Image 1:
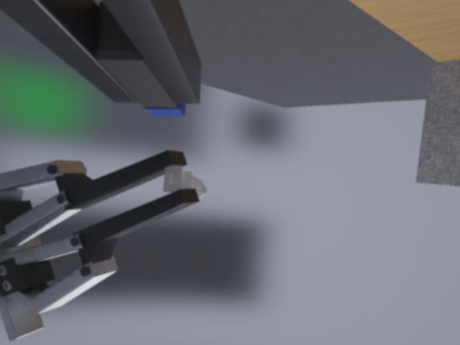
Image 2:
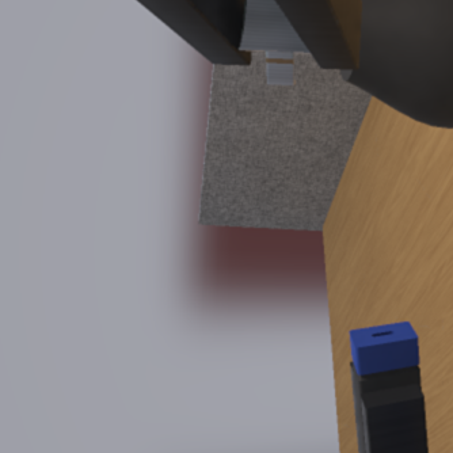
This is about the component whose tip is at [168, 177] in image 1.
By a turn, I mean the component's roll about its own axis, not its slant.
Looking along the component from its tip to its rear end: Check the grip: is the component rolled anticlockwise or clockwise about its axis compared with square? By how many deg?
23.5° clockwise
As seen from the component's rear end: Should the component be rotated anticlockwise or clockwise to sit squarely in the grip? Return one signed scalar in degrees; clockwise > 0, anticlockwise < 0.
23.5
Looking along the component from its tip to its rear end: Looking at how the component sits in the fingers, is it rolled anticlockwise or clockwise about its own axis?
Clockwise
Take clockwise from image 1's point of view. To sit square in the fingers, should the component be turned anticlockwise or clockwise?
Anticlockwise
